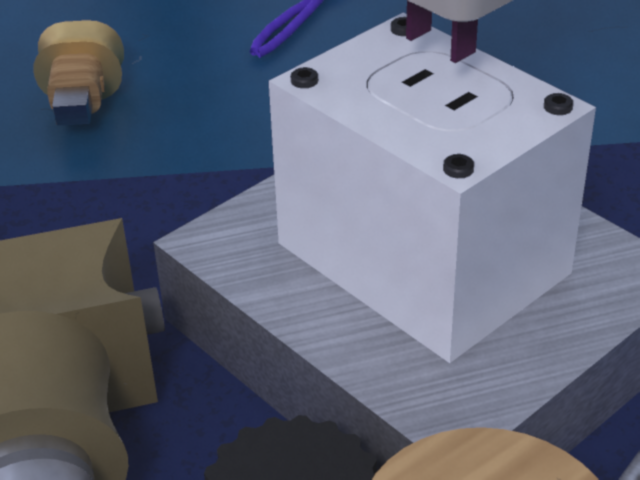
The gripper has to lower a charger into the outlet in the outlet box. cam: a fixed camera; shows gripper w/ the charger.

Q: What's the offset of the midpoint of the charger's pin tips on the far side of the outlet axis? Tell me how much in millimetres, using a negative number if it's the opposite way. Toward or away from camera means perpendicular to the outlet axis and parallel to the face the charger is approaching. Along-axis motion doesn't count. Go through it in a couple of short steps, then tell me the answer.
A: Tip at (440, 46), outlet at (439, 89)
Gap along the axis ≈ 8.3 mm
Pushed straight in, it lands at (439, 80)
Its miss has a component of 8.9 px away from the camera
Scale that way ≈ 2.55 px/mm
Offset = 8.9 / 2.55 = 3.5 mm
So: 3.5
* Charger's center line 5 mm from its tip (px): (441, 26)
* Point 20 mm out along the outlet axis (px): (443, 5)
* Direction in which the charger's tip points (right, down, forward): [0.03, 0.77, 0.64]
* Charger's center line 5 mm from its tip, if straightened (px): (441, 26)
